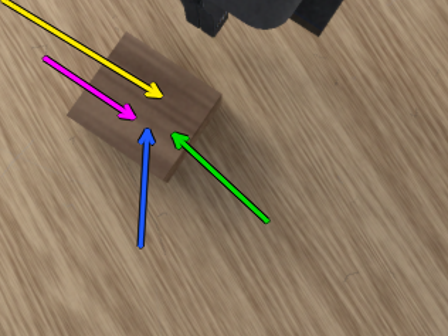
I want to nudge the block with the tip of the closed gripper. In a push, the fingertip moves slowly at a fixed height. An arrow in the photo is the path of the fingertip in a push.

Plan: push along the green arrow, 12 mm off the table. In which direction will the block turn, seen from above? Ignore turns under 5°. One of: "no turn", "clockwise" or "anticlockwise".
no turn
